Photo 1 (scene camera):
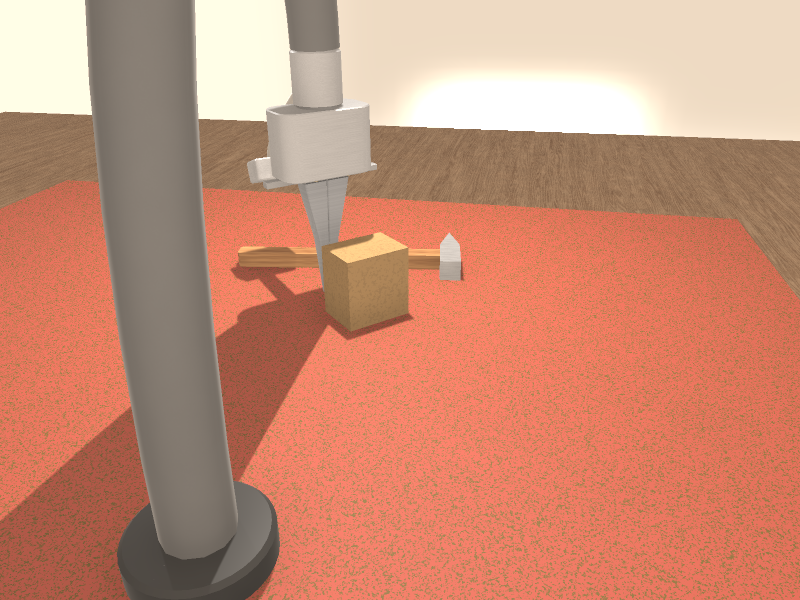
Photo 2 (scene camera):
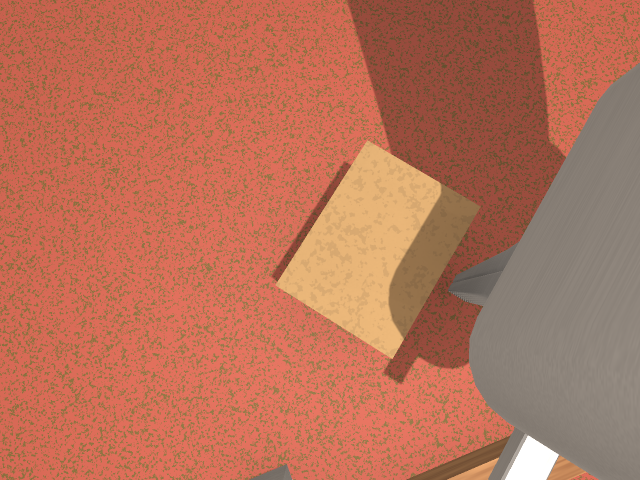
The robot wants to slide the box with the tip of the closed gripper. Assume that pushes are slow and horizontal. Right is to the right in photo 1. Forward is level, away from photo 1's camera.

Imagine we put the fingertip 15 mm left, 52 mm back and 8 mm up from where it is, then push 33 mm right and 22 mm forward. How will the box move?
It slides, and turns clockwise by about 15° (seen from above).
